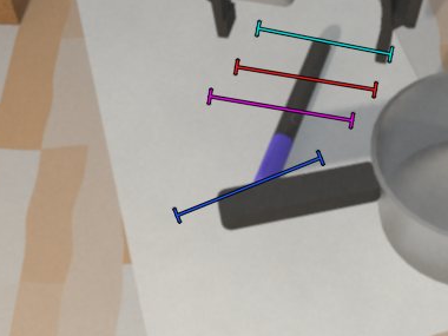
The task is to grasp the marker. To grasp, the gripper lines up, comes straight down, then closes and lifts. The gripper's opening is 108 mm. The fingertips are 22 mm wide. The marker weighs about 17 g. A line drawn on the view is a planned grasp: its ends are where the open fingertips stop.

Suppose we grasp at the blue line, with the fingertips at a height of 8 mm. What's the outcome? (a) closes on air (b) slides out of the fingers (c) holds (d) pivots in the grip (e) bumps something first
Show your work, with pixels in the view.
Open fingertips: [177, 215] and [320, 157]
Way in: clear.
The fingers overlap it by 8 mm from their tips.
They meet a corner or a slope.
That's too steep for friction to hold.
Answer: b
